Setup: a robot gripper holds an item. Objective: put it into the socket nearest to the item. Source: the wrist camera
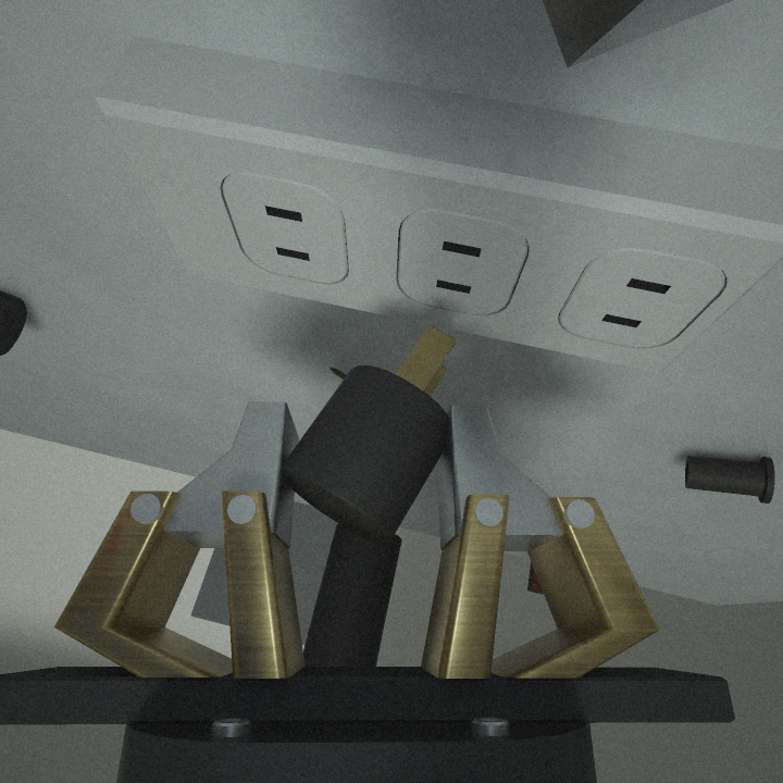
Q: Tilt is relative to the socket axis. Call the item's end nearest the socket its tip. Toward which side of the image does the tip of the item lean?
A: Right

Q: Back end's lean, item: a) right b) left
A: b

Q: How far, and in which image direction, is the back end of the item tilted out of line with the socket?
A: 18° to the left

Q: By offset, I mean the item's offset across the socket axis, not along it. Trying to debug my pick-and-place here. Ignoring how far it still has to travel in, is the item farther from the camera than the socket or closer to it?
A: Farther

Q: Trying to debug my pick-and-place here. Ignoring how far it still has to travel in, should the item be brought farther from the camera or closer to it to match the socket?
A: Closer

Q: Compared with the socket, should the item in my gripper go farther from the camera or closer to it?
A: It should go closer to the camera.
